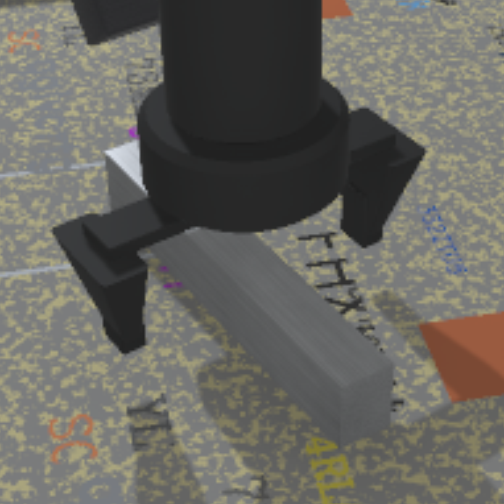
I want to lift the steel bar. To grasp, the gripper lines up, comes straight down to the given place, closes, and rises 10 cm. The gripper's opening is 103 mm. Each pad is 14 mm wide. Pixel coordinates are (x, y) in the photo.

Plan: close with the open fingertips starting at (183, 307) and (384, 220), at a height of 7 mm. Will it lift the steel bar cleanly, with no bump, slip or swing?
Yes
